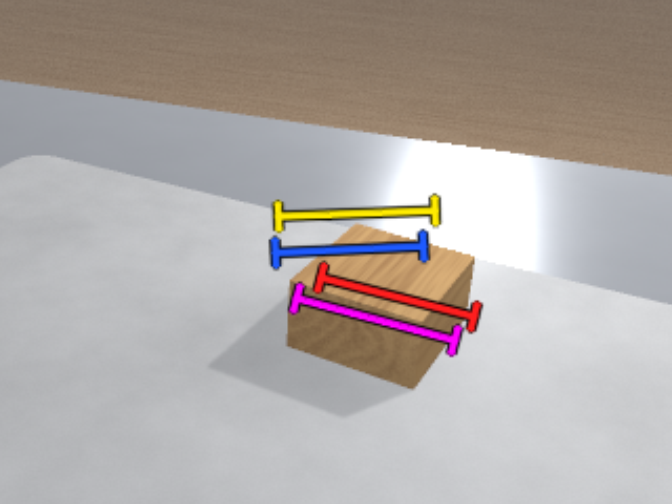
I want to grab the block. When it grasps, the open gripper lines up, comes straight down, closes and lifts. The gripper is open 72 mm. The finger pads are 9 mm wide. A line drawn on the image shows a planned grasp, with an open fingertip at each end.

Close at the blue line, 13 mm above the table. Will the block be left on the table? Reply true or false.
true
